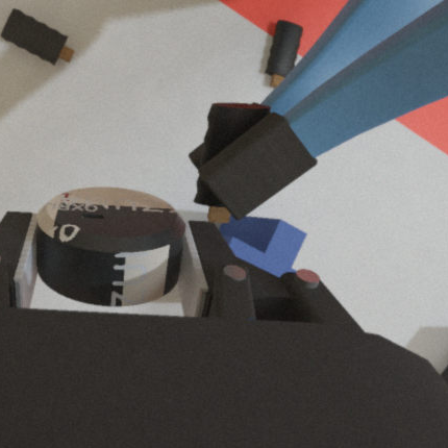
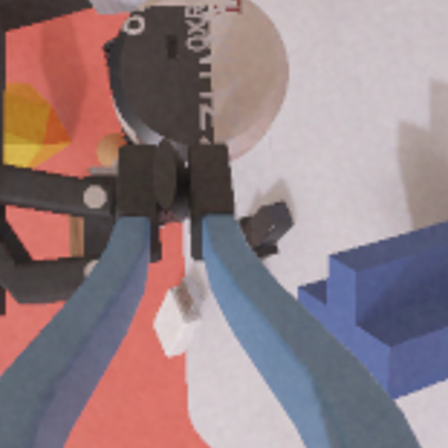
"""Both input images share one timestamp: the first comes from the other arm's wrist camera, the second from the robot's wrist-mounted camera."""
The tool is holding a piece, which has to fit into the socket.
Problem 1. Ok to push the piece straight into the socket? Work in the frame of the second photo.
Not yet. Tilt the piece's tail end 7° right, pivoting on its tip. Shift the piece 2 mm left and 30 mm up in the image. Then guide it straight in.
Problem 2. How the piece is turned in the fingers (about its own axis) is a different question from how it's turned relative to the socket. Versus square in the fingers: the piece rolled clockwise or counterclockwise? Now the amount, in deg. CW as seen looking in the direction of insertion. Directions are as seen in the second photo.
Can't tell exactly from this view: somewhere between 21° clockwise and 8° counterclockwise. I'd look again from closer, or from another side.
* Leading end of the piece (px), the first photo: (217, 220)
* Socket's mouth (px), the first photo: (93, 216)
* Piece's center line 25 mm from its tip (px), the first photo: (238, 118)
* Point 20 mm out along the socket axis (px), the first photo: (97, 132)
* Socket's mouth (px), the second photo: (172, 46)
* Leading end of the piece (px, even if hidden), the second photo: (182, 192)
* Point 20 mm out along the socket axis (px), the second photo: (173, 19)
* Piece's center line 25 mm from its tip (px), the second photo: (166, 176)
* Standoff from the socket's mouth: 0 mm
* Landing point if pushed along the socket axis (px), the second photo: (182, 192)
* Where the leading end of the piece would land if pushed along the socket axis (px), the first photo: (217, 221)
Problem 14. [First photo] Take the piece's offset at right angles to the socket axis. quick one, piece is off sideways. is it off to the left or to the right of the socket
to the right
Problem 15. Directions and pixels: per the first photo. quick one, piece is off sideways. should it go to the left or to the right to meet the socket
to the left
